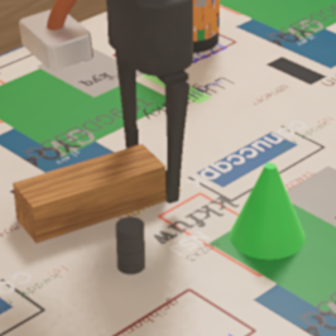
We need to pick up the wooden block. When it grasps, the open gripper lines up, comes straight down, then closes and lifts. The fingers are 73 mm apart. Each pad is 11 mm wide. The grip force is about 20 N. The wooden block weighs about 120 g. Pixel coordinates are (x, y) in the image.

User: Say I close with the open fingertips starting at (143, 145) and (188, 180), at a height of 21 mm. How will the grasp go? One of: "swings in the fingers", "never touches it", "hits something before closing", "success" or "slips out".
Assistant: never touches it
